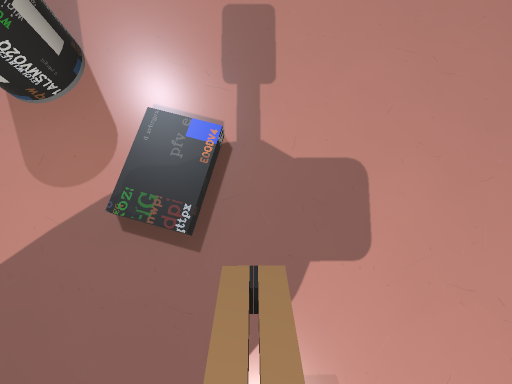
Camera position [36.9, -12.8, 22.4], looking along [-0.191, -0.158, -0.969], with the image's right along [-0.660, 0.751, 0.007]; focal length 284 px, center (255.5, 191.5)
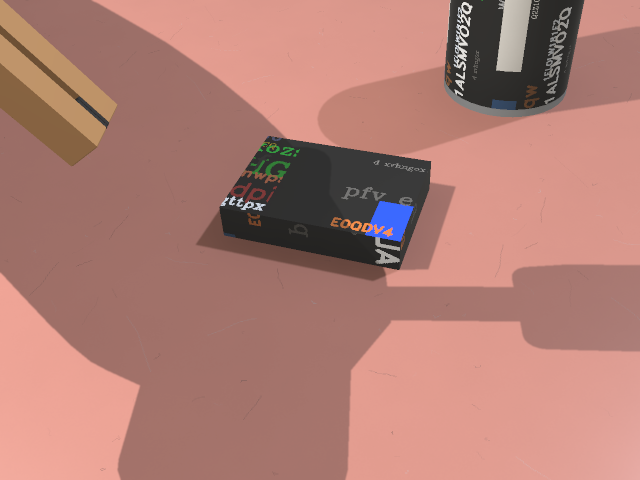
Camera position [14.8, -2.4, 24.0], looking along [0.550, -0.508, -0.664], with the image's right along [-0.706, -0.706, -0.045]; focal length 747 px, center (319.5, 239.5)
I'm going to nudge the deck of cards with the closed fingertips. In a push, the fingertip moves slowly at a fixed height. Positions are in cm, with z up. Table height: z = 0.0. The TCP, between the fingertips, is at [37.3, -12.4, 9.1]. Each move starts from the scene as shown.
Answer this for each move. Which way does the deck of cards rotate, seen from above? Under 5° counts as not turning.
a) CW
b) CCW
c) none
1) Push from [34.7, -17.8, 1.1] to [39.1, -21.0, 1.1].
a
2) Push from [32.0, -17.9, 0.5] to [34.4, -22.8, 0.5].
b
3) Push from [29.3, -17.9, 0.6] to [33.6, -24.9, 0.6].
b
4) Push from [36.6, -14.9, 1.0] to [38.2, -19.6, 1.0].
a
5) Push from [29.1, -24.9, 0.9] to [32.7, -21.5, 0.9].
a
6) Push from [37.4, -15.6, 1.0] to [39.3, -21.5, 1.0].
a
